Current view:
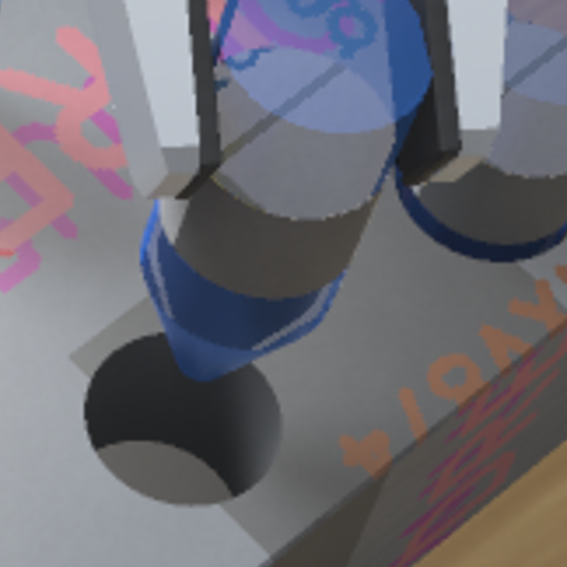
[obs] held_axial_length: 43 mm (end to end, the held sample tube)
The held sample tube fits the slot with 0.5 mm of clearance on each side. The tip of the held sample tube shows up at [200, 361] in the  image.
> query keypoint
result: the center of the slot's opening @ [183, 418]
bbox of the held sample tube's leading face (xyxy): [177, 340, 224, 381]
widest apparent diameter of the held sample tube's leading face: 48 px
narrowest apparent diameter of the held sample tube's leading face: 39 px
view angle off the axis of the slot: 31°
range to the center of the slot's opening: 31.3 cm
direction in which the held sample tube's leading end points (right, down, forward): [-0.10, 0.54, 0.84]
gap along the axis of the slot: 9.2 mm
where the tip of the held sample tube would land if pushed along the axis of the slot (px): [182, 416]

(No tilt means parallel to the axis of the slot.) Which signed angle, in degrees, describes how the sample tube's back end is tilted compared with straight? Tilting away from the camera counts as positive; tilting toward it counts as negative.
+3°

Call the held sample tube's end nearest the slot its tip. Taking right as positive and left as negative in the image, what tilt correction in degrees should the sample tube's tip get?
2°
